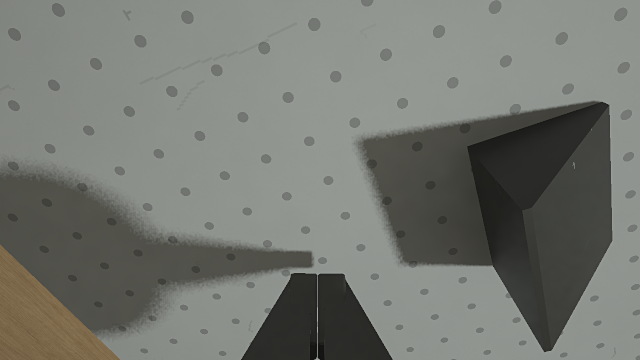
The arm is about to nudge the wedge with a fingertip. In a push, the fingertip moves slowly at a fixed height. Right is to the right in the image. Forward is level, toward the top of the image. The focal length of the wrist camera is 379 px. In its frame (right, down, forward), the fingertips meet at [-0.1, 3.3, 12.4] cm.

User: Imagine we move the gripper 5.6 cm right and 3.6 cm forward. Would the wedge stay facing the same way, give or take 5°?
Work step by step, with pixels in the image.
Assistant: The push goes from [317, 280] to [516, 183].
In the image, it goes mostly right.
The center of mass is at [543, 220]. Projected to the push's height, it's at [540, 217].
The push's line passes above the center of mass.
Pushing right, above the center of mass, turns it clockwise.
Answer: No.

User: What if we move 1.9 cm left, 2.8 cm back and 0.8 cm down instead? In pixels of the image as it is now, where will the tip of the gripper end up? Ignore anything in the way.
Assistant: [269, 321]
